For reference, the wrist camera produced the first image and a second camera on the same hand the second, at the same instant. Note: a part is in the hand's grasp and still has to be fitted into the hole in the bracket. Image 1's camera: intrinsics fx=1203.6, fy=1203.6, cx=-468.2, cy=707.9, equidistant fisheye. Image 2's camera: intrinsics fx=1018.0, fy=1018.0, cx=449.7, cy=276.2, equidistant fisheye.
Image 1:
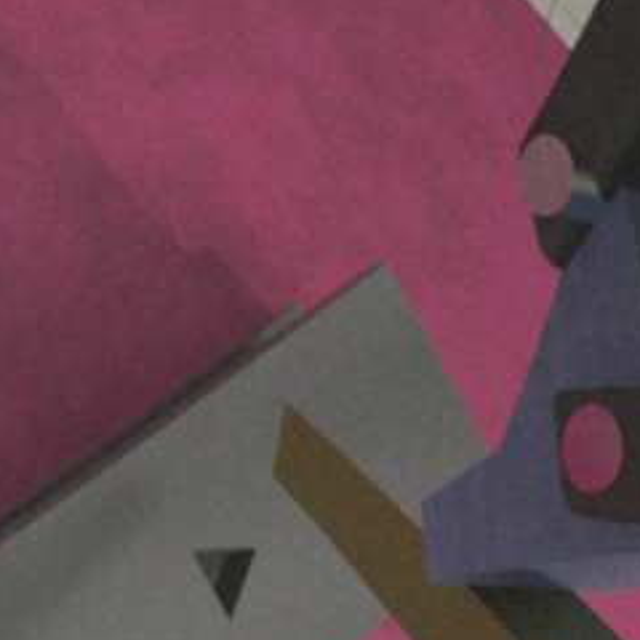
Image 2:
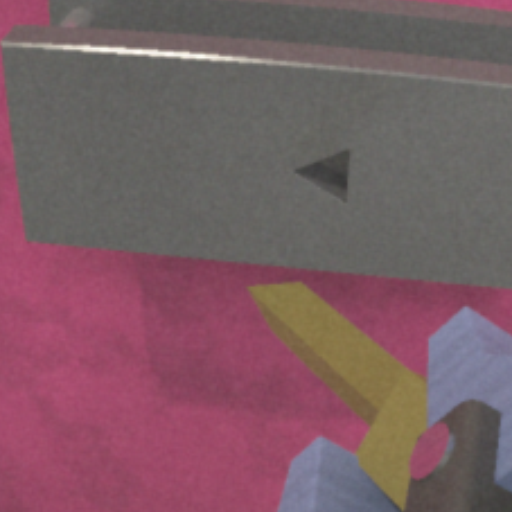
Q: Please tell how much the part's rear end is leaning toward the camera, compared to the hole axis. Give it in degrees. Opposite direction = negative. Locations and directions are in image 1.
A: 22
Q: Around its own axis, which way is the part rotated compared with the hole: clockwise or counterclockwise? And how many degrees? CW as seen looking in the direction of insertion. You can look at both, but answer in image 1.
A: clockwise, 34°
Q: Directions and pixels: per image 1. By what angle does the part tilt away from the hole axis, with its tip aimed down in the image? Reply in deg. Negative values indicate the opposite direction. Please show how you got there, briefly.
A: Tip at (298, 440)
30 mm back along its center line: (424, 570)
If it were straight, that would be at (502, 371)
The difference has a component of 172.6 px down in the image
At about 12.86 px/mm, that's 172.6 / 12.86 = 13.4 mm
Its rear end leans asin(13.4 / 30) = 27° that way, so its tip points up in the image
Answer: -27
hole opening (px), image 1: (226, 572)
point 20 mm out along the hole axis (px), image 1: (333, 552)
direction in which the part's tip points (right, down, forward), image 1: [0.21, -0.52, 0.83]
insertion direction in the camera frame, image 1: [-0.01, 0.00, 1.00]
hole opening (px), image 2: (329, 175)
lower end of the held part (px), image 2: (273, 300)
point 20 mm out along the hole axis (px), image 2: (313, 258)
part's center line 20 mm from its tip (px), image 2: (332, 354)
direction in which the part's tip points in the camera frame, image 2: [-0.50, -0.30, 0.81]
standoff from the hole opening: 16.8 mm
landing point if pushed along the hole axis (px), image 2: (289, 229)
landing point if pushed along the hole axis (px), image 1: (213, 469)
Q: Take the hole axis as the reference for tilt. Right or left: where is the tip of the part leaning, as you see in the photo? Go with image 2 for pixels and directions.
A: left
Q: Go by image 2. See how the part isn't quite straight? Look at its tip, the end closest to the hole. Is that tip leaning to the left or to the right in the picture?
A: Left
